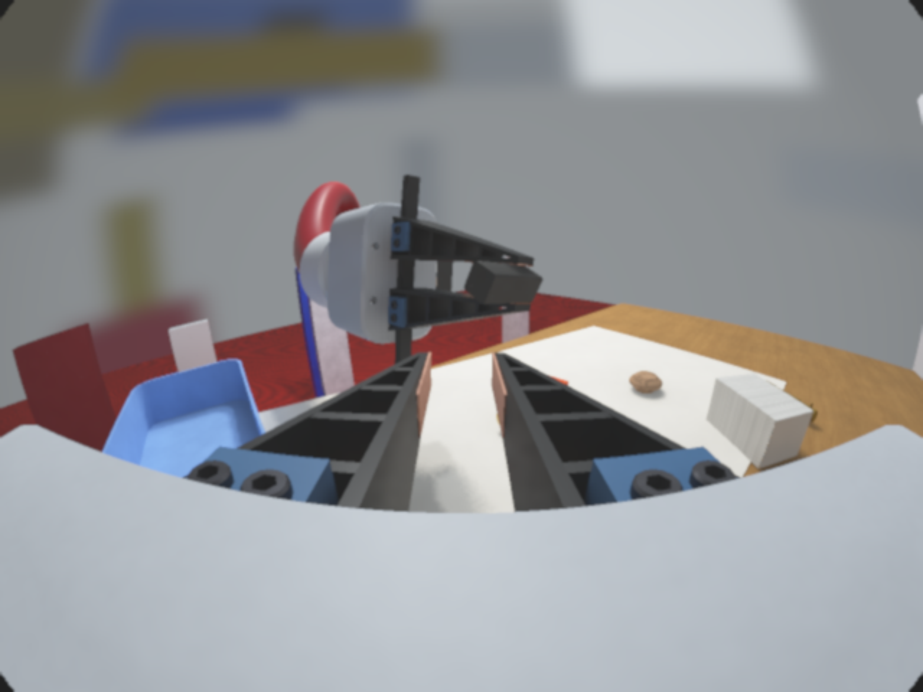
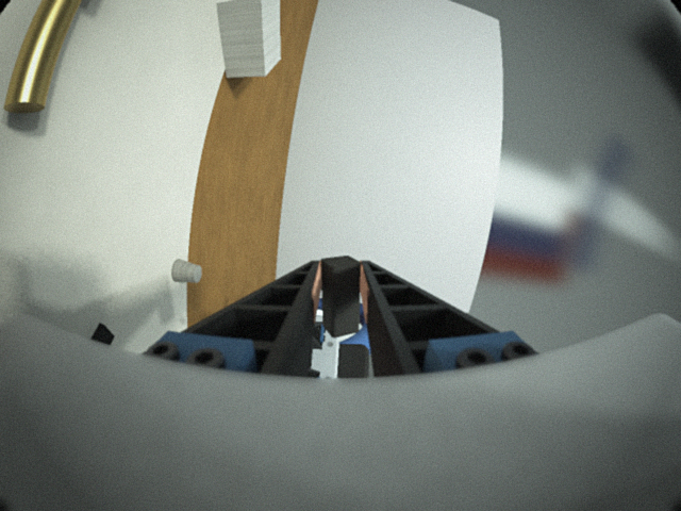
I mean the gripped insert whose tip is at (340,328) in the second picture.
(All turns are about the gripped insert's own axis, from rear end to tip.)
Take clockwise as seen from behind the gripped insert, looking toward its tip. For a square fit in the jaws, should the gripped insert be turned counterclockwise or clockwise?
Clockwise
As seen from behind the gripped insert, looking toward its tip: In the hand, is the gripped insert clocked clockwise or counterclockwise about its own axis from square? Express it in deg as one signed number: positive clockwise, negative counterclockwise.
-24
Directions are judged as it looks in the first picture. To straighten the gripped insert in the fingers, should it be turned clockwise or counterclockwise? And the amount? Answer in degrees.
Counterclockwise, 24 degrees
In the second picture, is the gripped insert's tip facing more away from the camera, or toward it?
Away
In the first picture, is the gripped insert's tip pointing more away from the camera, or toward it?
Toward
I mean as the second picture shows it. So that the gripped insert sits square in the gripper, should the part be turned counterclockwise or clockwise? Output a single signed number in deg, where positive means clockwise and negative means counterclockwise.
+24
